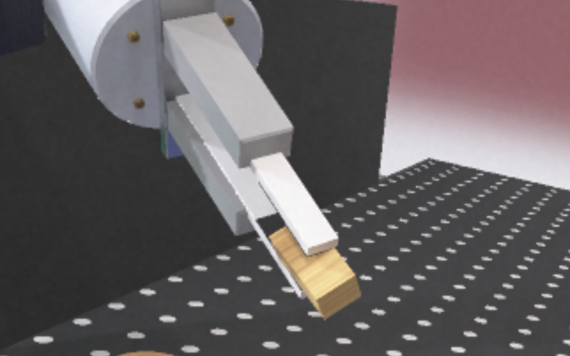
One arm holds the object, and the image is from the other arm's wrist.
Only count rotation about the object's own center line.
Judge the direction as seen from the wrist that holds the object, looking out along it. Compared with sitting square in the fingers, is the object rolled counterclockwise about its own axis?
No
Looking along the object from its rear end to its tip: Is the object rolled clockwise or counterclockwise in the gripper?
Clockwise
